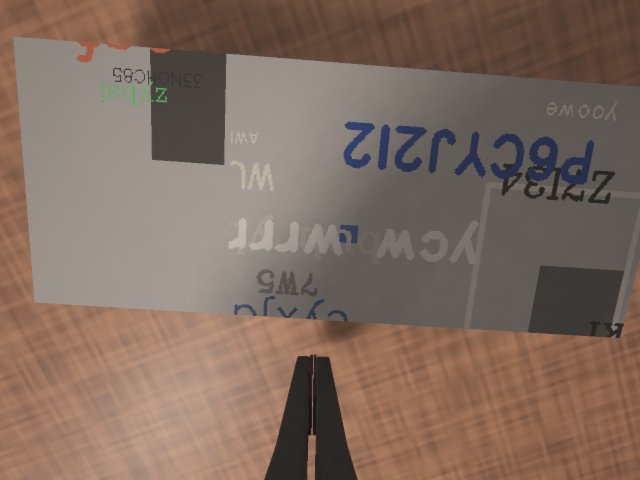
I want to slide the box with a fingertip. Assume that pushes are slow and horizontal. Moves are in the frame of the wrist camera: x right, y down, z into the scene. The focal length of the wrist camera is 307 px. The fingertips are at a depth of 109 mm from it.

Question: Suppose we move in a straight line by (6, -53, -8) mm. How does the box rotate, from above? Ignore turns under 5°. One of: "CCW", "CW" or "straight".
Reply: straight
